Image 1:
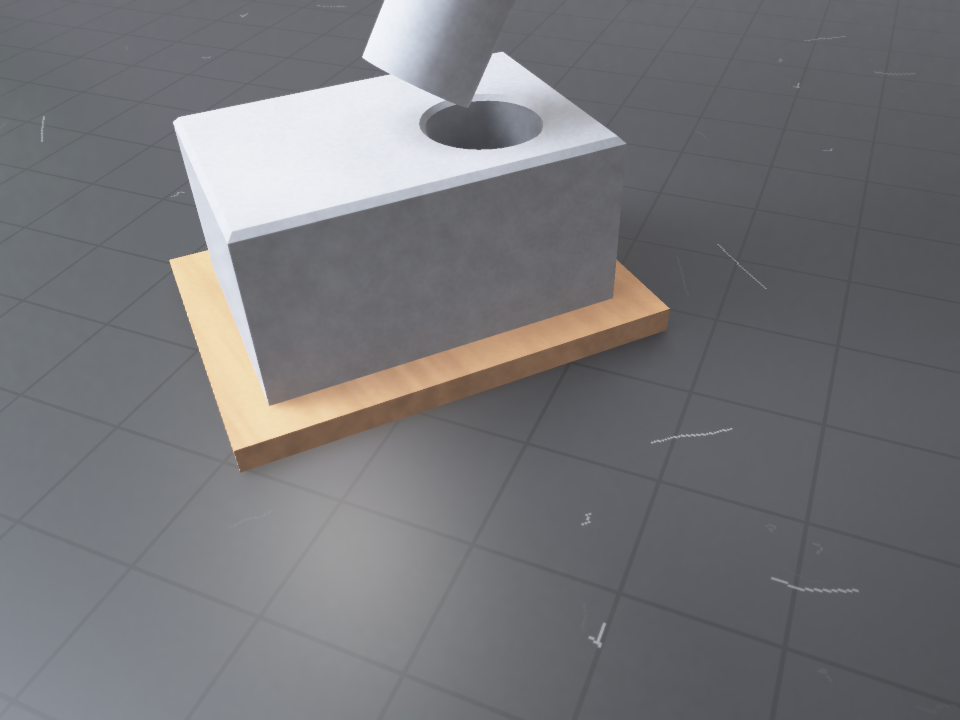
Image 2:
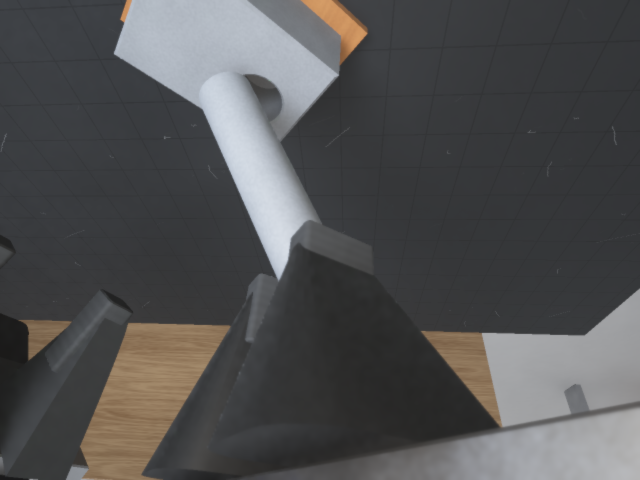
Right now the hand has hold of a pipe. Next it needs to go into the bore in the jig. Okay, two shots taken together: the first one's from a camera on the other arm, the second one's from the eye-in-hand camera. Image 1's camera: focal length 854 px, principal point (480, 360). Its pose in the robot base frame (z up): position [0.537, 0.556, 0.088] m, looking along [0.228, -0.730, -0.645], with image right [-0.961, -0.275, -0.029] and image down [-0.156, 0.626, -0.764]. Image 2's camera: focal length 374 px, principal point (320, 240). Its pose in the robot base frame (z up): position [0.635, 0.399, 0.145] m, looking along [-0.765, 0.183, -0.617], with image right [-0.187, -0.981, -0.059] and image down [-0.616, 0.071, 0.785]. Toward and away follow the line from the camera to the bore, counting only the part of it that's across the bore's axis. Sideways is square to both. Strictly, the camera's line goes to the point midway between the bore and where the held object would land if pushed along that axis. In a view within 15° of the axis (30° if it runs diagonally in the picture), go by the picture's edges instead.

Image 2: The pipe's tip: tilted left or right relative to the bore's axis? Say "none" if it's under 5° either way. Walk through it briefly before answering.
Tip at (225, 94)
50 mm back along its center line: (290, 229)
If it were straight, that would be at (177, 214)
The difference has a component of 113.0 px right
At about 4.17 px/mm, that's 113.0 / 4.17 = 27.1 mm
Its back end leans asin(27.1 / 50) = 33° that way, so its tip points left
Answer: left

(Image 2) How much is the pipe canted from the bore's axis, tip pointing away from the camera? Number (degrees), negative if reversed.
-2

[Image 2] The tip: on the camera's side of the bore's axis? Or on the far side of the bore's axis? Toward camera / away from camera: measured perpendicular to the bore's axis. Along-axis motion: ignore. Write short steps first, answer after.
Image 2: tip at (225, 94), bore at (255, 102)
Image 1: tip at (416, 82), bore at (483, 120)
Let g be the gap along the axis, d the offset away from image 2's camera, and s the offset to the right in image 2
s ≈ -9.4 mm
In image 2 it looks 1.0 mm out along the axis: 0.56 g + 0.83 d + 0.05 s = 1.0
In image 1 it looks 5.5 mm out along the axis: 0.91 g - 0.33 d + 0.25 s = 5.5
Solving: g = 7.4 mm, d = -3.3 mm
Answer: camera's side

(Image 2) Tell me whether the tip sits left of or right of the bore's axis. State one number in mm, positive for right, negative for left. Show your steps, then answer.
Tip at (225, 94), bore at (255, 102)
Gap along the axis ≈ 7.4 mm
Pushed straight in, it lands at (230, 81)
Its miss has a component of 30.3 px left
Scale that way ≈ 3.23 px/mm
Offset = 30.3 / 3.23 = 9.4 mm
Answer: -9.4

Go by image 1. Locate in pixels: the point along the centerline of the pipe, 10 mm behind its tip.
(445, 13)

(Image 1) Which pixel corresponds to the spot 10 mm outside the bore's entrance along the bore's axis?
(482, 53)

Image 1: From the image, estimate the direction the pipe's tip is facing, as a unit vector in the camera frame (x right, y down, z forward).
[-0.42, 0.85, 0.32]

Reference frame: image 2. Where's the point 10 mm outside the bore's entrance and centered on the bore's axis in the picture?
(250, 119)

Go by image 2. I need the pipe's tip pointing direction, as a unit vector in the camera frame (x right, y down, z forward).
[-0.43, -0.84, 0.33]

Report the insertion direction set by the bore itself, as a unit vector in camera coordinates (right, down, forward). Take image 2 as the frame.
[0.06, -0.78, 0.62]

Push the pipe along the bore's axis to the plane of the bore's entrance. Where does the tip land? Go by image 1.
(420, 131)
